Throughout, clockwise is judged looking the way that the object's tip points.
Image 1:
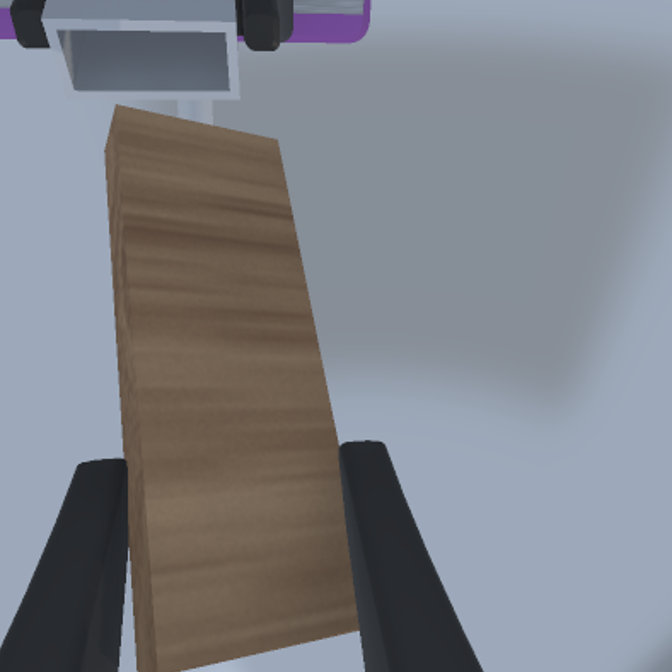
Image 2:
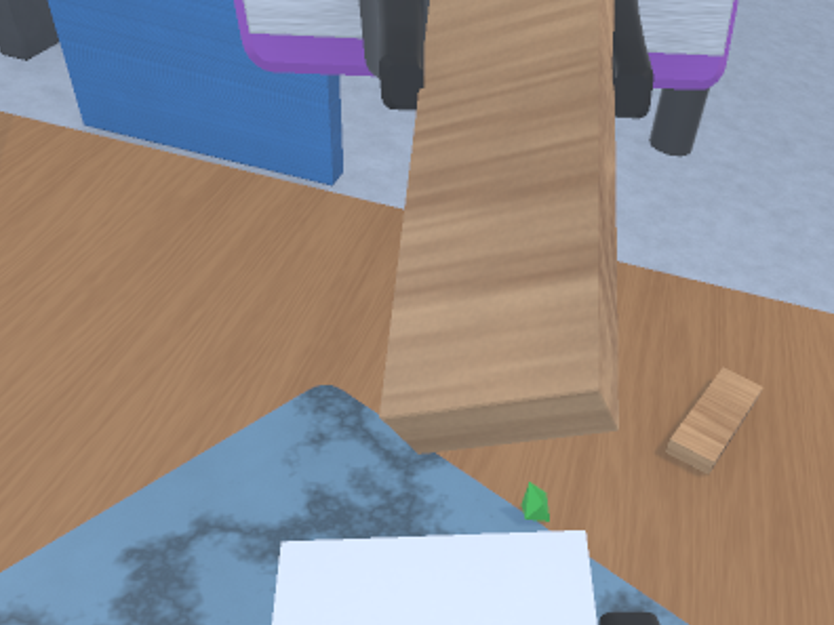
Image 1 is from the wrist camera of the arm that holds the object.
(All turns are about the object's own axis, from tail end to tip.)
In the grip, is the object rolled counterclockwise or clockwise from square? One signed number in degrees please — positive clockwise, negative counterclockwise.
+22
